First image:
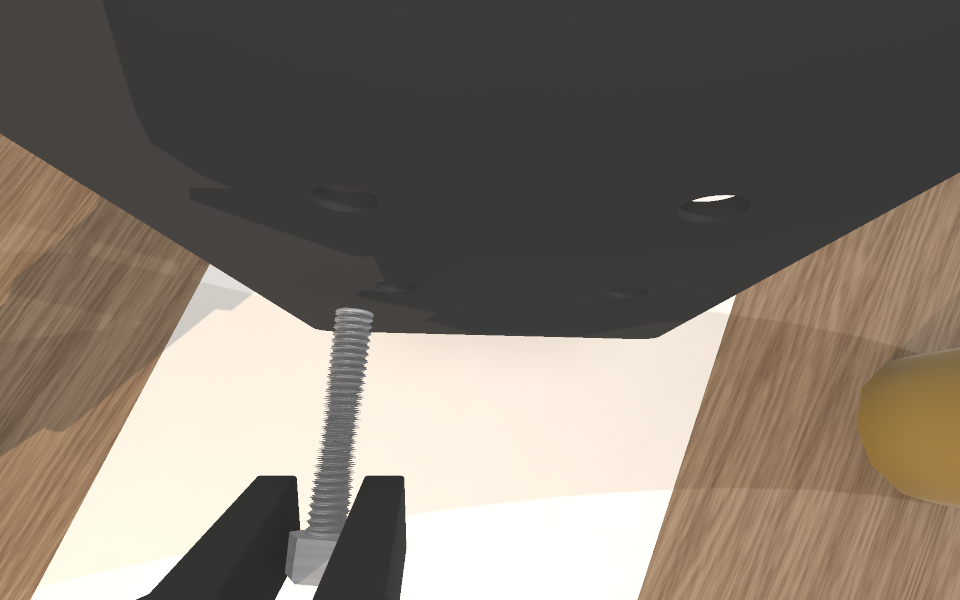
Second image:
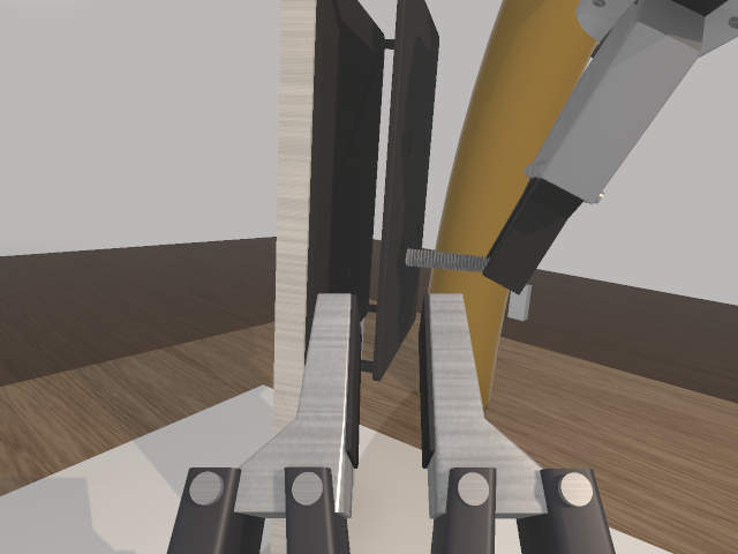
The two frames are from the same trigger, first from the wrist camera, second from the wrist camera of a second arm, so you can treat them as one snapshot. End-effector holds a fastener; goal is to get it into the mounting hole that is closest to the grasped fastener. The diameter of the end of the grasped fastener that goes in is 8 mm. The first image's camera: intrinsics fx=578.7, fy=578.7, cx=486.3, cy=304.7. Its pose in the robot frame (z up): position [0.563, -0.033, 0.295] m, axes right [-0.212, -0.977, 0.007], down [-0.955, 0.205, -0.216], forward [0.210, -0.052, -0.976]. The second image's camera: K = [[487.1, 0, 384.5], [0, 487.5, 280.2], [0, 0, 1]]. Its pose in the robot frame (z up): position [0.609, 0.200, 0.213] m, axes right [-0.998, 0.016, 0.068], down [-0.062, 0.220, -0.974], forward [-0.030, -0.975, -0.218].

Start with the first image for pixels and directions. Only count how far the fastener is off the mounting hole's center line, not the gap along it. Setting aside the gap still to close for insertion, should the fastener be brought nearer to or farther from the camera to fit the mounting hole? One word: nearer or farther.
nearer

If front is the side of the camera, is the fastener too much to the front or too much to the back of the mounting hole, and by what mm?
Too much to the back, 6.3 mm.

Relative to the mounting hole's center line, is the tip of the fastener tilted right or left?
Right

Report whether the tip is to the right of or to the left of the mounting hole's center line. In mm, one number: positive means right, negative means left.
-8.0

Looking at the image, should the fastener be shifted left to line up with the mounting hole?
No
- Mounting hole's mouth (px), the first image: [396, 286]
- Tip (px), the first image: [354, 311]
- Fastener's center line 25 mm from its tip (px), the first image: [339, 434]
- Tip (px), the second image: [407, 257]
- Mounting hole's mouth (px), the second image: [402, 243]
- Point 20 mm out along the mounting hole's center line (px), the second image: [445, 247]
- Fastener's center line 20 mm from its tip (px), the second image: [452, 261]
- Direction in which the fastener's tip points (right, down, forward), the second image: [-0.96, -0.11, 0.25]
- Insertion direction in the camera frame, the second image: [-0.97, -0.11, 0.20]
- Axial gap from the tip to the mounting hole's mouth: 4.4 mm
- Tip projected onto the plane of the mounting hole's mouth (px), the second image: [397, 256]
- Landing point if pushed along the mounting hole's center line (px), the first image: [356, 291]
